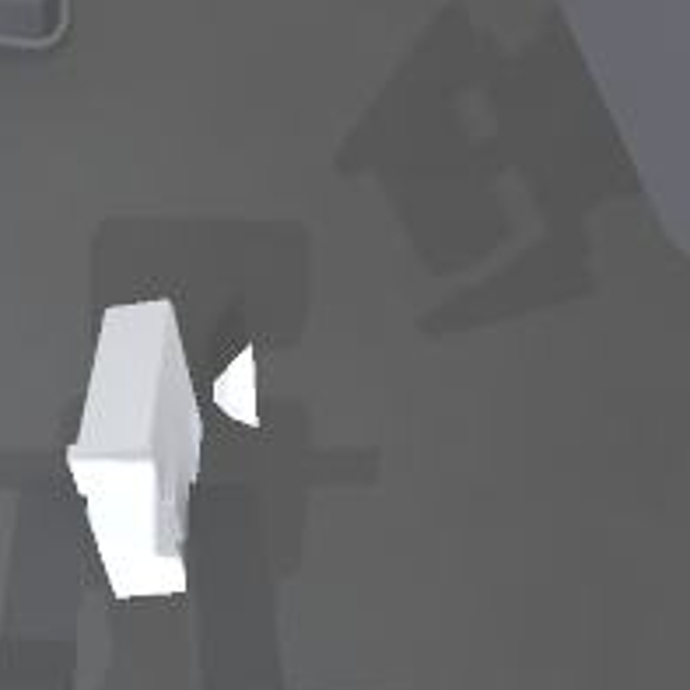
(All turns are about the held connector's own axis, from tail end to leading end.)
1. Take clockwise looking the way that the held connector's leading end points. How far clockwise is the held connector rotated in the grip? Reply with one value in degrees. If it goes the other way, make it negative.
-16
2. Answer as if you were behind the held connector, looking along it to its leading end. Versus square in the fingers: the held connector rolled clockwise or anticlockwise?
anticlockwise
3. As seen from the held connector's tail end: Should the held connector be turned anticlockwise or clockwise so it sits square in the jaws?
clockwise
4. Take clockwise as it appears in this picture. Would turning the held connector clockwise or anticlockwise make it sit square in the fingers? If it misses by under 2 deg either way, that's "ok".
clockwise
